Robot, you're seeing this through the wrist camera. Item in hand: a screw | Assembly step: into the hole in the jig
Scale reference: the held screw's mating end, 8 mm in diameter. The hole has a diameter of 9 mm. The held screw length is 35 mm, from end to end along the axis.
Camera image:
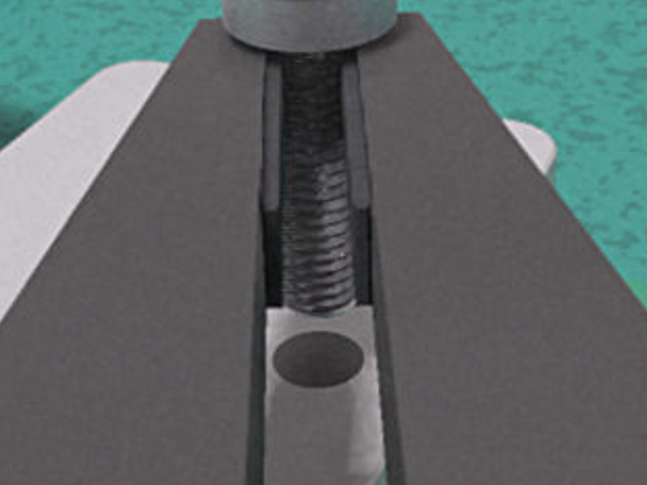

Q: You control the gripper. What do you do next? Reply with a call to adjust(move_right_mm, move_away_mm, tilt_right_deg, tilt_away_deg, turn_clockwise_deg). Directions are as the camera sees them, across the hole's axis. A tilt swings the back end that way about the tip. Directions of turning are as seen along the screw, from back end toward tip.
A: adjust(-0.3, -0.3, 0, 0, 0)
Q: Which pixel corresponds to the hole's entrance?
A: (318, 358)
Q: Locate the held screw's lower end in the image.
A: (318, 296)
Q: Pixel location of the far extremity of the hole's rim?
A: (317, 330)
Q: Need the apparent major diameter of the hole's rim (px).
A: 93 px
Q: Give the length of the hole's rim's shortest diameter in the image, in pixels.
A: 57 px
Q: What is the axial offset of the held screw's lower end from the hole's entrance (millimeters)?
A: 7.0 mm
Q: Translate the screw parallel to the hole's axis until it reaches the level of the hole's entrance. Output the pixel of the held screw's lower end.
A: (321, 356)
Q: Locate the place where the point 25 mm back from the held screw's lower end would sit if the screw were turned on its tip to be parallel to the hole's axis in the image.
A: (311, 57)
